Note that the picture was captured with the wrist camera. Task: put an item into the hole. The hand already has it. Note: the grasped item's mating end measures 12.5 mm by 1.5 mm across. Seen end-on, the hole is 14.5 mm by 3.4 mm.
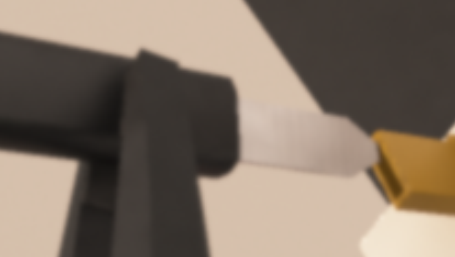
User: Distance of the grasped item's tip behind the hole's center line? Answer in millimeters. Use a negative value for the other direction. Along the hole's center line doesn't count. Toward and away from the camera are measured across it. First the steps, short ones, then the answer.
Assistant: Tip at [376, 152], hole at [385, 168]
Gap along the axis ≈ 3.9 mm
Pushed straight in, it lands at [390, 154]
Its miss has a component of 3.2 px toward the viewer
Scale that way ≈ 3.12 px/mm
Offset = 3.2 / 3.12 = 1.0 mm
=> -1.0
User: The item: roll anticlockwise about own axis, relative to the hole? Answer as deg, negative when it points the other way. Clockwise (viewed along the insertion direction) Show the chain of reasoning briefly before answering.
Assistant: Across its tip, its midline runs from [375, 143] to [377, 161]
Matched to the hole, that would run from [372, 145] to [380, 159]
So it's rolled about 26° clockwise
=> -26
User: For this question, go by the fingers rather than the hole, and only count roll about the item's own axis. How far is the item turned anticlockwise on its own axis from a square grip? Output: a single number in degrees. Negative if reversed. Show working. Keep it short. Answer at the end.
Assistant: Across its tip, its midline runs from [375, 143] to [377, 161]
Square in the fingers, that would run from [372, 145] to [380, 159]
So it's rolled about 26° clockwise
=> -26
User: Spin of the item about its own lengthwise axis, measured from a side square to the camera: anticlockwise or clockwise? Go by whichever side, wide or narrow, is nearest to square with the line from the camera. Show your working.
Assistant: Across its tip, its midline runs from [375, 143] to [377, 161]
Square to the camera, that would run from [377, 143] to [375, 161]
So it's rolled about 22° anticlockwise
=> anticlockwise
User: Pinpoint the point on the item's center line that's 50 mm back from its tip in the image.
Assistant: [177, 119]
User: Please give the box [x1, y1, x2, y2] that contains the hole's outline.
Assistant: [367, 138, 404, 201]
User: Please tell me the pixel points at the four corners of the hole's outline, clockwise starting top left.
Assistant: [375, 138], [404, 190], [395, 201], [367, 148]
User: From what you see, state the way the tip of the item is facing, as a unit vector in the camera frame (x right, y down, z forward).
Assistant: [0.83, 0.26, 0.49]
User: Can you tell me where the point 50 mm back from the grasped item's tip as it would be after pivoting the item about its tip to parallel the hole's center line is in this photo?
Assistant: [175, 122]
